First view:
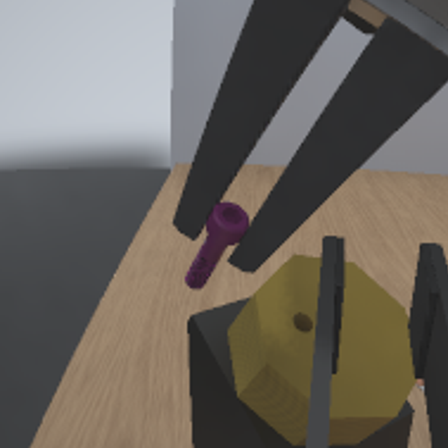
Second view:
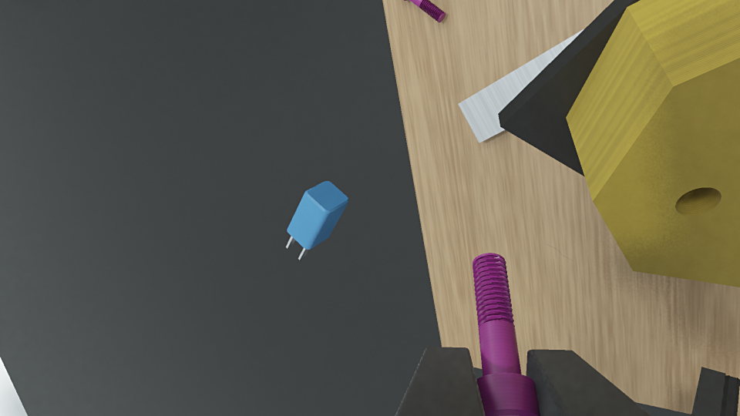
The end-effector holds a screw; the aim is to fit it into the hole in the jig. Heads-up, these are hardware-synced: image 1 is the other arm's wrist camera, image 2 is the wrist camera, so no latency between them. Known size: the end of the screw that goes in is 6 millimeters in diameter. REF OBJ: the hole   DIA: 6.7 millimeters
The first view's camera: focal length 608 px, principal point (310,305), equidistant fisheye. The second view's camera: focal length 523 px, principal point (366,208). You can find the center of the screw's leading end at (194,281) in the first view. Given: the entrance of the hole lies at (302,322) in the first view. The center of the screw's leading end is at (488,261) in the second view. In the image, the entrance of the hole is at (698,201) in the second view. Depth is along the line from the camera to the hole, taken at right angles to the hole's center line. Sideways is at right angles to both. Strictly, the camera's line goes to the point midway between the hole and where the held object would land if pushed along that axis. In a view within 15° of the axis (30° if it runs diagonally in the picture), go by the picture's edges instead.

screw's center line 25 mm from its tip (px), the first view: (226,225)
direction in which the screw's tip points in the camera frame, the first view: [-0.45, 0.50, 0.74]
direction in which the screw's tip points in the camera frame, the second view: [0.06, -0.75, 0.66]
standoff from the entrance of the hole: 4.0 mm
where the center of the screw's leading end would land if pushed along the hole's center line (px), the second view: (486,244)
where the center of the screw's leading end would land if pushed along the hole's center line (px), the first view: (190,288)
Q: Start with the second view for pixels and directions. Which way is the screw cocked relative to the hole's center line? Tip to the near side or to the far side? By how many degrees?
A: near side, 1 degree
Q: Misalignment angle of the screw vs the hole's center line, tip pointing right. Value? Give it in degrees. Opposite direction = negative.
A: 0
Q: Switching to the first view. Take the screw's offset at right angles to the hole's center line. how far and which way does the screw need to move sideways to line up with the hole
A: 31.5 mm right
